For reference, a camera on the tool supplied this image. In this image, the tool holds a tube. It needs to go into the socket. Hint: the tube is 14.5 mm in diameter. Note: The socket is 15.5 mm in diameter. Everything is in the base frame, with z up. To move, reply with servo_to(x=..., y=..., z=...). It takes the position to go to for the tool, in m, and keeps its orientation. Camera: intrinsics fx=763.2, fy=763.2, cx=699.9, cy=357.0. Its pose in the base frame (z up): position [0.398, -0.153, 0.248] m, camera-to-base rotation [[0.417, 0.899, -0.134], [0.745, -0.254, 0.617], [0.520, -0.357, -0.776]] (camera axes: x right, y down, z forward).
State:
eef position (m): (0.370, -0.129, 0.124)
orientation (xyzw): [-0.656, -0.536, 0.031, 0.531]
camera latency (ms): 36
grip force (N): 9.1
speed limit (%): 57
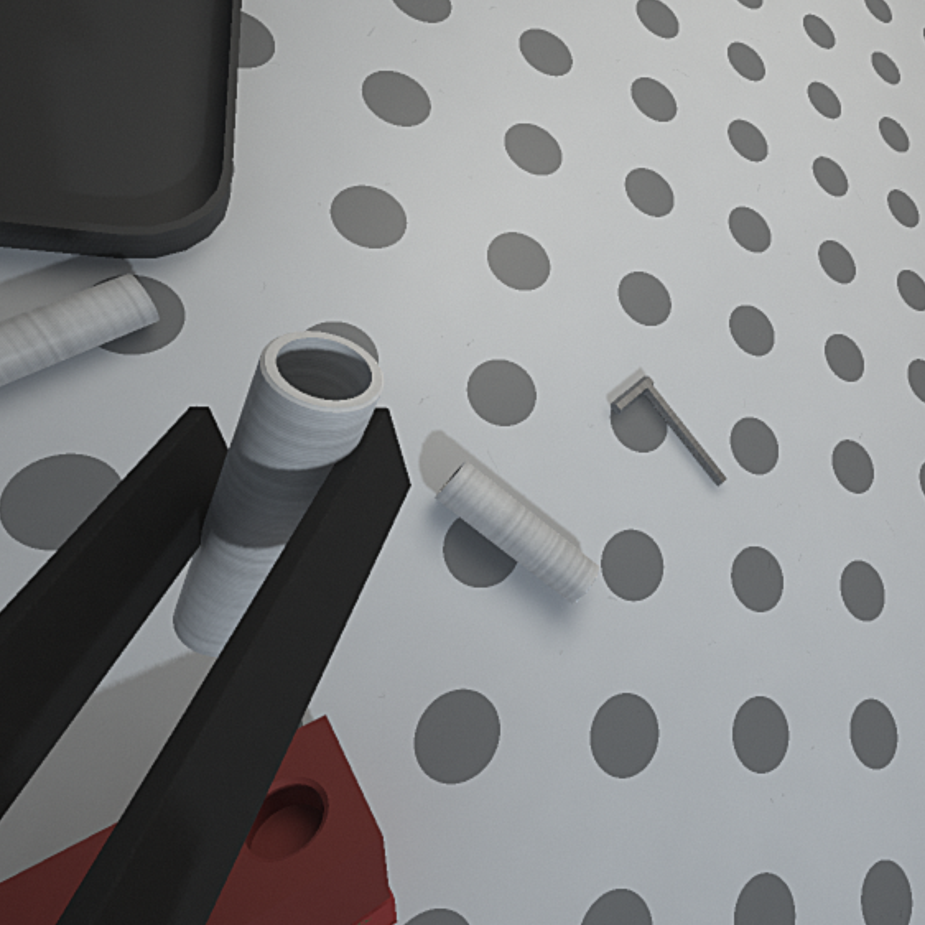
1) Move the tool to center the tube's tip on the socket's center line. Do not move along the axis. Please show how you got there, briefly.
Now at (0.370, -0.129, 0.124)
Move by (-0.003, 0.001, -0.002)
x: 0.370 - 0.003 = 0.367
y: -0.129 + 0.001 = -0.128
z: 0.124 - 0.002 = 0.122
Answer: servo_to(x=0.367, y=-0.128, z=0.122)
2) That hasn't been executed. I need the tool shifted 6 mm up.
servo_to(x=0.370, y=-0.129, z=0.130)
